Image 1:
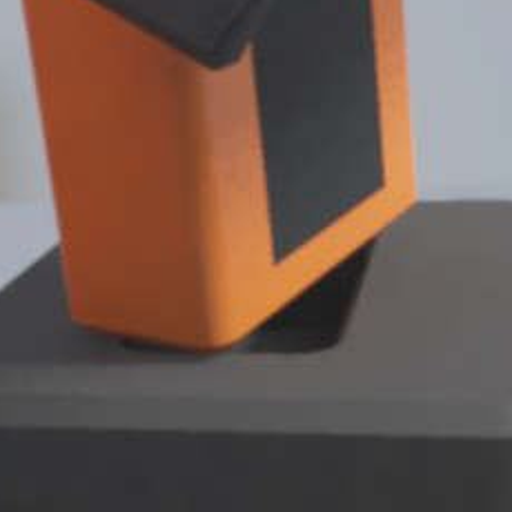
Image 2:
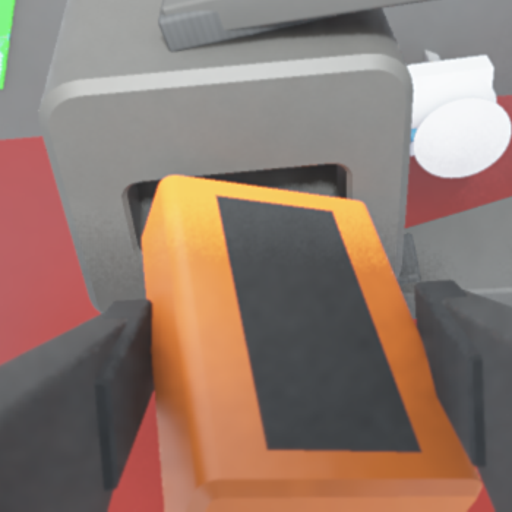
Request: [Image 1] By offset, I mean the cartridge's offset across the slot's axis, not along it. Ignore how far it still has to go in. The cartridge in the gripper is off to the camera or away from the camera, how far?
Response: To the camera, 2.4 mm.
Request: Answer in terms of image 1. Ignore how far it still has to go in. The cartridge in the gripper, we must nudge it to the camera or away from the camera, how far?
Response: Away from the camera, 2.4 mm.
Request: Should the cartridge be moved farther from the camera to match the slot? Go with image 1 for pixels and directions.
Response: Yes
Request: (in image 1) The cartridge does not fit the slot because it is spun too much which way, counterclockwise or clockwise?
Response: clockwise
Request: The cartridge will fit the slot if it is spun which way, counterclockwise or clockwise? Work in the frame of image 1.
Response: counterclockwise
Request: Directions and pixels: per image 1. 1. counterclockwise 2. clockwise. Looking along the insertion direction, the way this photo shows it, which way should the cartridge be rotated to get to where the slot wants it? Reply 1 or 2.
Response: 1
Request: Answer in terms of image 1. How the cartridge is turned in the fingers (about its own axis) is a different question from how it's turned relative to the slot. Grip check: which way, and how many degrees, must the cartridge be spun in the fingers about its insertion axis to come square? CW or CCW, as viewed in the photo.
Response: CCW 22°
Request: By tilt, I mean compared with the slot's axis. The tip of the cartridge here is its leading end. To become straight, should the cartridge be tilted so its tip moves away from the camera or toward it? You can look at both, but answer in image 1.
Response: It should be tilted so its tip moves toward the camera.
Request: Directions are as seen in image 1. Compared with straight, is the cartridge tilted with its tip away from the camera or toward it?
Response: It's tilted with its tip away from the camera.
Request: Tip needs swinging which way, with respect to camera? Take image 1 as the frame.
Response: Toward the camera.
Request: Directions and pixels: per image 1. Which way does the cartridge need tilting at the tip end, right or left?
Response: Left
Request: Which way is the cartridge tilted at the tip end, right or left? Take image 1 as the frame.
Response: Right
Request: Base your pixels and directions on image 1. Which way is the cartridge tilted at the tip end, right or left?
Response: Right
